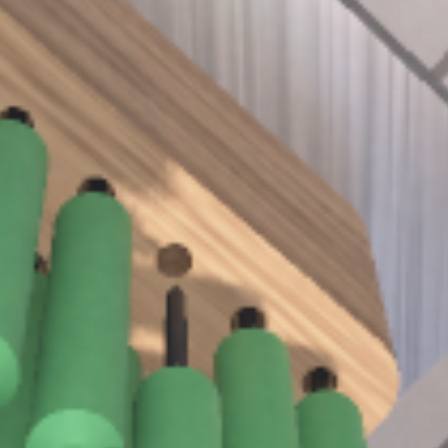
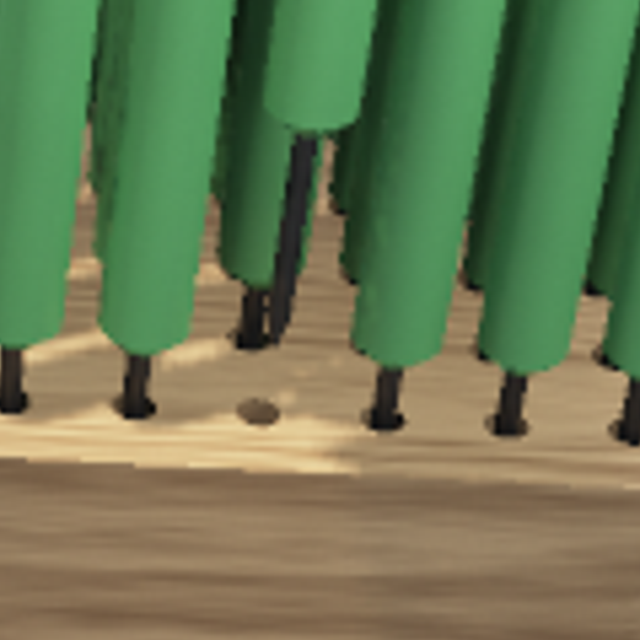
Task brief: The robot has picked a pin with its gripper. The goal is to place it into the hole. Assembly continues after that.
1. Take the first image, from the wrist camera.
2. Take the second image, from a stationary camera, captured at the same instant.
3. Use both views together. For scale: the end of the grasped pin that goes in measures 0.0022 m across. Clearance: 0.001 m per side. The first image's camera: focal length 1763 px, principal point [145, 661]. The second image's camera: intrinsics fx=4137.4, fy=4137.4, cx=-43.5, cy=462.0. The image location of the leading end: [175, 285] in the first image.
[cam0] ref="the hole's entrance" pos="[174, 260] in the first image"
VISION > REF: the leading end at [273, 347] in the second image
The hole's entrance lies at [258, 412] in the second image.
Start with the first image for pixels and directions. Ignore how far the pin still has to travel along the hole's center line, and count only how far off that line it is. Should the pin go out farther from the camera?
Yes

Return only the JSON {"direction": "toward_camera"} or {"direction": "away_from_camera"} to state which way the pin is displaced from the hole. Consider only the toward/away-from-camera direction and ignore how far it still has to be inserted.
{"direction": "toward_camera"}

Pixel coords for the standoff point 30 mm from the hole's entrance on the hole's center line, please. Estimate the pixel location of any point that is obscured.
[174, 393]

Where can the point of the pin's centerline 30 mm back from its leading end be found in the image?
[176, 427]

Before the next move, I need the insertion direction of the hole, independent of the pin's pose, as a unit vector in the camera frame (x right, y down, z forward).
[0.01, -0.61, 0.79]

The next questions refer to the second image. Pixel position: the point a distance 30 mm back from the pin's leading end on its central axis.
[317, 62]

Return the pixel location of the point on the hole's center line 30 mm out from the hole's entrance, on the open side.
[300, 134]

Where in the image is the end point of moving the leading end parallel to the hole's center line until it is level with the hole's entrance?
[263, 417]

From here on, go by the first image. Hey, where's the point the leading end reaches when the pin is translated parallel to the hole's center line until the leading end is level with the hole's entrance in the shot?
[175, 254]
